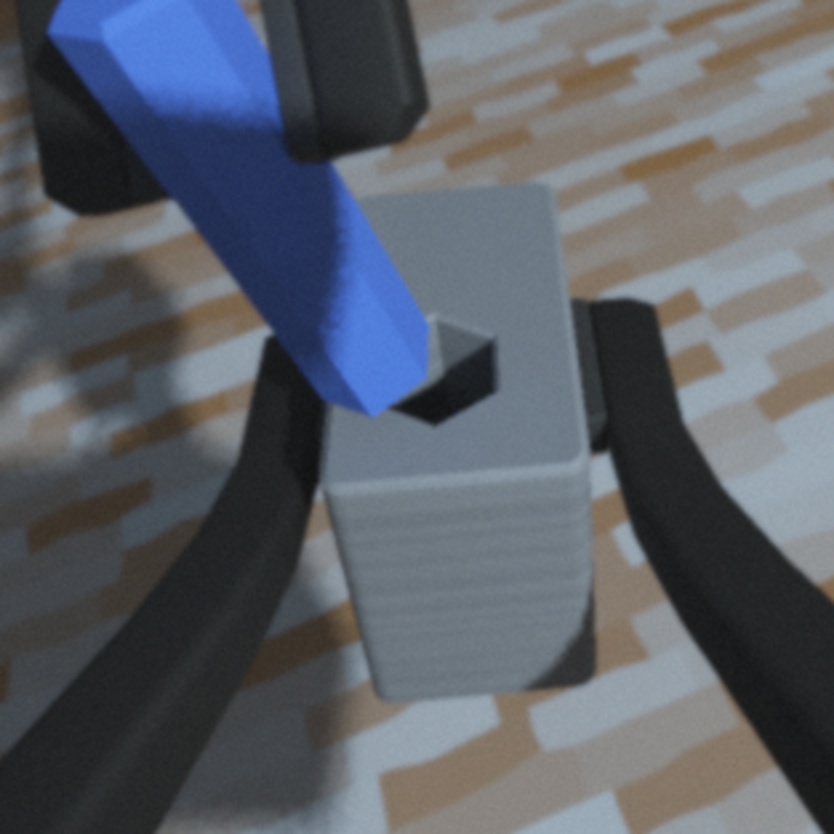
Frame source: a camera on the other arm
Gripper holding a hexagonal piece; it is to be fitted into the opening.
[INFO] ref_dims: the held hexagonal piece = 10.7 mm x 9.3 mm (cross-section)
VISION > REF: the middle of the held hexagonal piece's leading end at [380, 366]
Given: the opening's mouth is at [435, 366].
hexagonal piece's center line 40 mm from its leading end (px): [147, 19]
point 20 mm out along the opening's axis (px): [409, 195]
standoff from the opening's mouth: 2 mm
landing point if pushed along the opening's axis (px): [383, 382]
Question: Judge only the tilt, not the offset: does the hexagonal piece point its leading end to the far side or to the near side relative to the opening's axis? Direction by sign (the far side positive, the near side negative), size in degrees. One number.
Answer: 3.3
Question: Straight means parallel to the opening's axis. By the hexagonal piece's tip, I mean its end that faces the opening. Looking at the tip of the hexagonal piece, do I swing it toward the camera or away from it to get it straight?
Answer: Toward
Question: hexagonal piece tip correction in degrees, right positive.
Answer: -14.6
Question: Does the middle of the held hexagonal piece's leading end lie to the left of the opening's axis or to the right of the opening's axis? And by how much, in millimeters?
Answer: left, 5 mm
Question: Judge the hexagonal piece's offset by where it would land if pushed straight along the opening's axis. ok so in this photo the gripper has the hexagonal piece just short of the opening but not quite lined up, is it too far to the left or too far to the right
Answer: too far to the left
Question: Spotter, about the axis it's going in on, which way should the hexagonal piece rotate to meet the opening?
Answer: Counterclockwise
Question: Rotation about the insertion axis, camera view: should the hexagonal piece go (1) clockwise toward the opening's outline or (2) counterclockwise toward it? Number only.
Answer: 2
